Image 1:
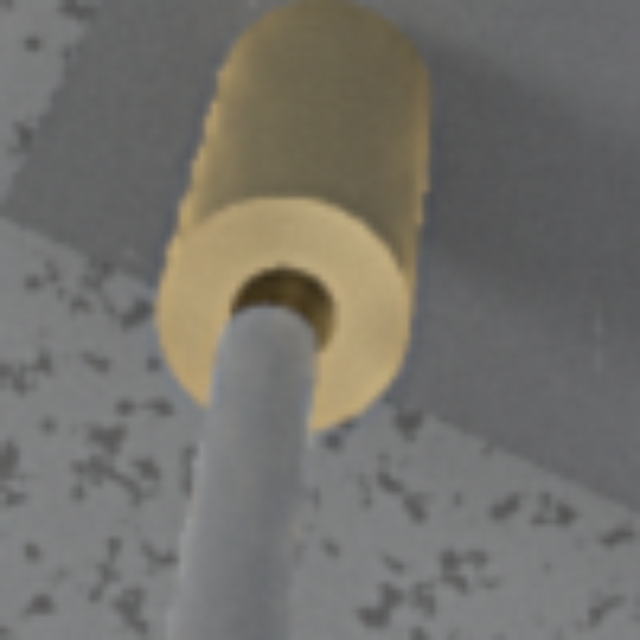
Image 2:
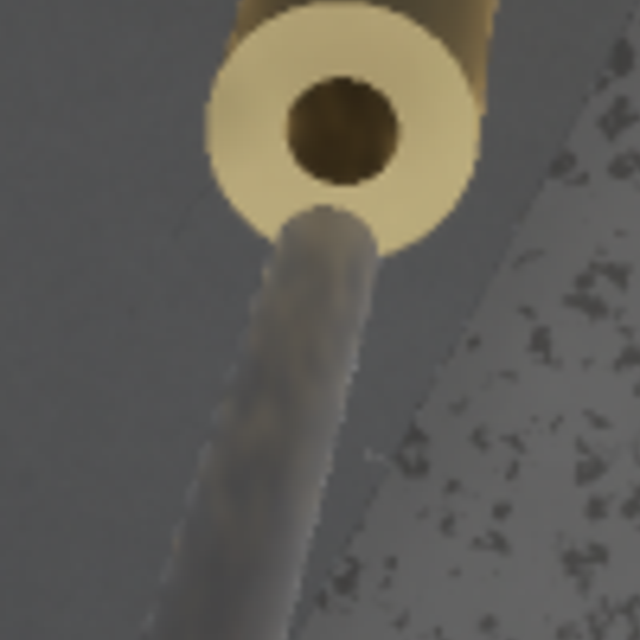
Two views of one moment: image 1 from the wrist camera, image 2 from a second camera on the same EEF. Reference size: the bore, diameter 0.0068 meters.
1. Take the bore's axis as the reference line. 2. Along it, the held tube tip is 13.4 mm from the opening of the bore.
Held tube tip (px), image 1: (267, 352)
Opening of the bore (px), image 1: (283, 316)
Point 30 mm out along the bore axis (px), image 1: (246, 508)
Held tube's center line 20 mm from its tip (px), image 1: (247, 496)
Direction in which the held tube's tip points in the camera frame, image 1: [-0.03, -0.32, 0.95]
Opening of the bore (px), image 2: (342, 131)
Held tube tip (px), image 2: (325, 257)
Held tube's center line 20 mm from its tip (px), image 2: (287, 386)
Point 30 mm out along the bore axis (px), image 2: (299, 322)
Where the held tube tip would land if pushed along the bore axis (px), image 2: (342, 176)
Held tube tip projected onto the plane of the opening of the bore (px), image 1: (282, 275)
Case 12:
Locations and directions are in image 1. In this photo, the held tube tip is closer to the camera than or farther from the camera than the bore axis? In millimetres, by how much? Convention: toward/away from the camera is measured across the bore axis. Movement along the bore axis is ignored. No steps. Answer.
2.7 mm closer
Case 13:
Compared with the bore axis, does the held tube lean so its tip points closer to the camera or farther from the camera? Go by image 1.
Closer
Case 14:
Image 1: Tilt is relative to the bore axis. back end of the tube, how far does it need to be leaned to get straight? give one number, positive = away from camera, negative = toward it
-1.5°
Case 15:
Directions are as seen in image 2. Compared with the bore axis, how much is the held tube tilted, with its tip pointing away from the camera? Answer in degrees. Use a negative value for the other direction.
+1.5
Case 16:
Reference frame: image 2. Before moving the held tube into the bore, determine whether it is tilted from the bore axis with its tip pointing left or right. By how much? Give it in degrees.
1.4 degrees right
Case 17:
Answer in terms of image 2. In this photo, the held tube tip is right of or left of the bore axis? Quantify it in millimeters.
0.6 mm right
